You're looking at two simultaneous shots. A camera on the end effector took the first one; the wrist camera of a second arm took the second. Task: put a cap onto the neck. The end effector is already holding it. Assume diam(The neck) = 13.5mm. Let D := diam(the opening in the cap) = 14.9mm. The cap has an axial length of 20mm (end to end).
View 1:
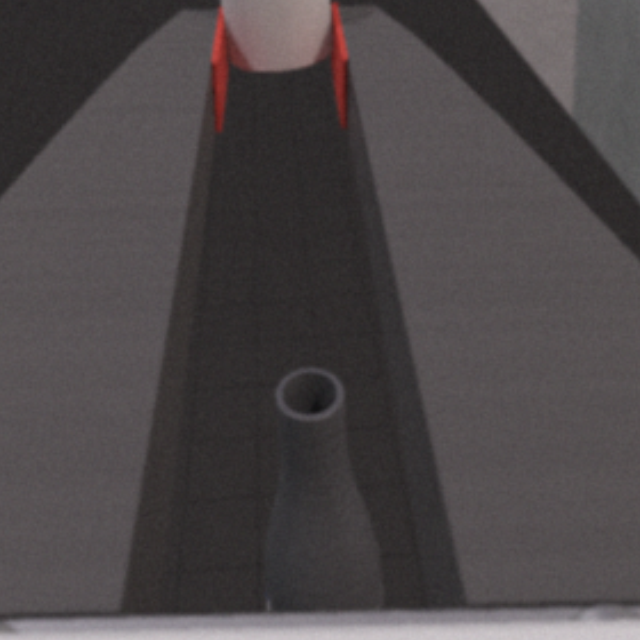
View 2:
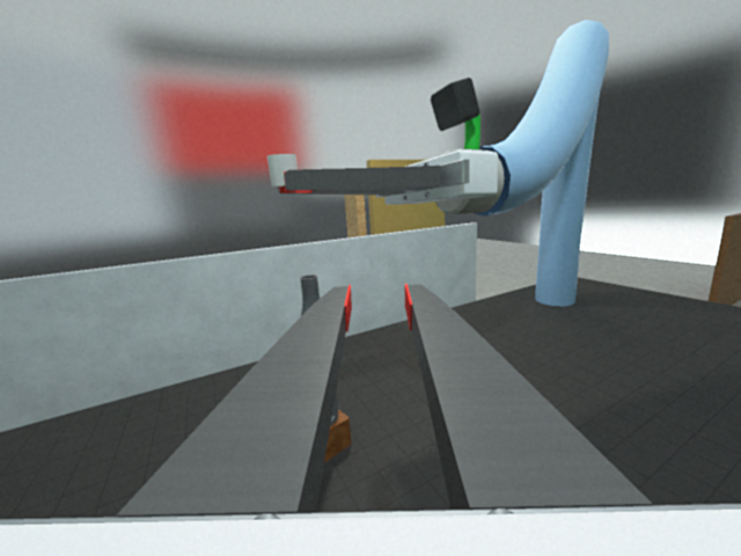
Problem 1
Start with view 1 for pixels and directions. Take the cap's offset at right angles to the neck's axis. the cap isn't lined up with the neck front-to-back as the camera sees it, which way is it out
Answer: back, away from the camera
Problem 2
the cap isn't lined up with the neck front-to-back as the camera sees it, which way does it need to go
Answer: forward, toward the camera
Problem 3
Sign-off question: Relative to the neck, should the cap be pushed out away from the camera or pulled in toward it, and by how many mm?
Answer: In toward the camera, 9 mm
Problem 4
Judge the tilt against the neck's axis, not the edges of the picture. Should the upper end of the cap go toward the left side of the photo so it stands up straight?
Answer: No
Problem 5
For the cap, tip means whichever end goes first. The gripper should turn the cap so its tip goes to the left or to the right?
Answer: So the tip goes to the left.
